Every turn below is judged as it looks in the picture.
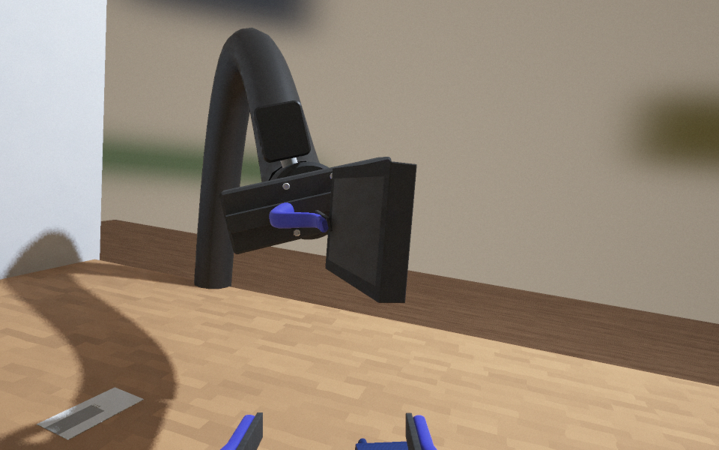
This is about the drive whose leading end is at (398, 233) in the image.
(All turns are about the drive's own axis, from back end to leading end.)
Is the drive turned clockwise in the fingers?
Yes
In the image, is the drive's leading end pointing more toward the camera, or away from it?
Toward
